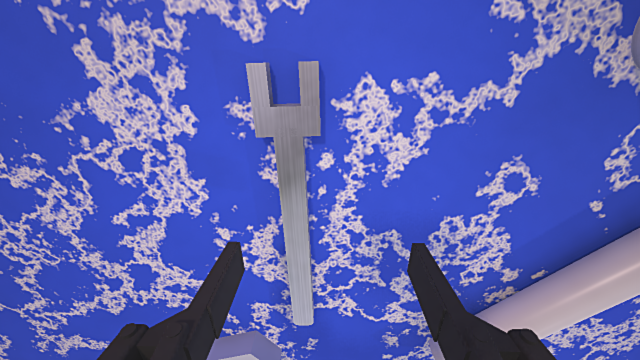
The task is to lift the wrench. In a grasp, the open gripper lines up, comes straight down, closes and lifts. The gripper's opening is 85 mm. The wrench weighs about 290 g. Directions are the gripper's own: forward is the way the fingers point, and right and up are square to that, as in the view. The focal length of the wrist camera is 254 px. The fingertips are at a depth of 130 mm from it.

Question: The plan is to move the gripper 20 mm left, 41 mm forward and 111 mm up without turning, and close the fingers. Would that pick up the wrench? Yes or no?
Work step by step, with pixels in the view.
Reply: Open fingertips: (193, 14) and (372, 12)
Their height above the table: 7 mm
Way in: clear.
Between the pads: nothing. They close 11 mm to the side of it.
Answer: No
